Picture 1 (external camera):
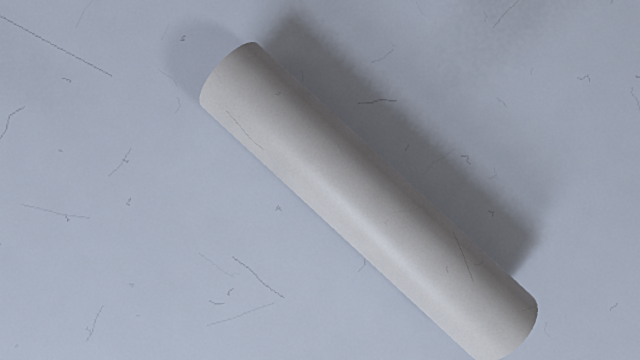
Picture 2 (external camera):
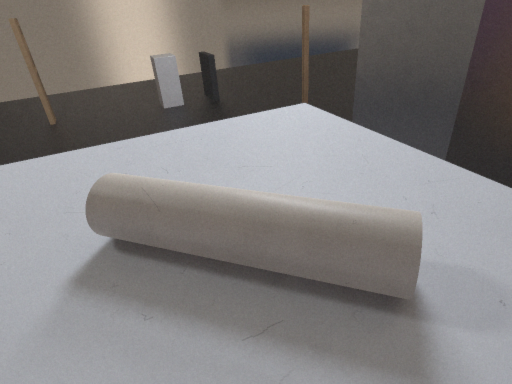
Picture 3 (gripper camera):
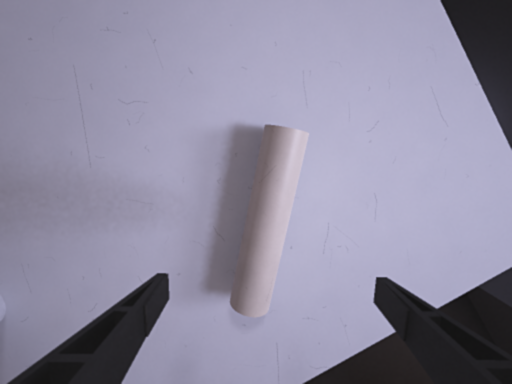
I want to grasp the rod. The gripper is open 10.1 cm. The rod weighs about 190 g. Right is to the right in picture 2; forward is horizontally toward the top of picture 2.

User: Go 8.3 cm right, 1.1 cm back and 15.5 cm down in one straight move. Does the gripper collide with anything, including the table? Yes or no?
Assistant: Yes
